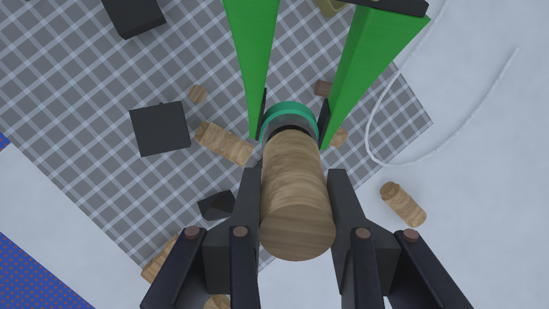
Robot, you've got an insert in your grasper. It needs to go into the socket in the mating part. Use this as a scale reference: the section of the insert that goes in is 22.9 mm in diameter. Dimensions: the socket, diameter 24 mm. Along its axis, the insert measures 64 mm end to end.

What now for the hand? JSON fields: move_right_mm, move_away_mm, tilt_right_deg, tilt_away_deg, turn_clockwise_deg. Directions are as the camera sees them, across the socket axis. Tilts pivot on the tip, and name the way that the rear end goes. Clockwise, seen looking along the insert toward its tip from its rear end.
{"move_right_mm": -0.3, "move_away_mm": 0.3, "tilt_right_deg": 0, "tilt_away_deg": 0, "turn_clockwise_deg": 0}
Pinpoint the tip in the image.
(290,147)
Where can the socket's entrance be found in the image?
(289,146)
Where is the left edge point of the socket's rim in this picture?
(267,147)
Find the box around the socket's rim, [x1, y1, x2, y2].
[267, 125, 312, 165]
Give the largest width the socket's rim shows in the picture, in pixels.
45 px
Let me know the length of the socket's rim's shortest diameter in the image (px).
39 px
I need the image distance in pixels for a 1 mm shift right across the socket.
1.9
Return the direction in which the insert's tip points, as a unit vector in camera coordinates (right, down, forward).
[0.00, -0.52, 0.86]
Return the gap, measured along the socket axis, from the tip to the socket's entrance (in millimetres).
2.3 mm
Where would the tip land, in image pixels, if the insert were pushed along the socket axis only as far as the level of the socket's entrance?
(290,145)
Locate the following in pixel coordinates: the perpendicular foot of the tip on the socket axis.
(290,148)
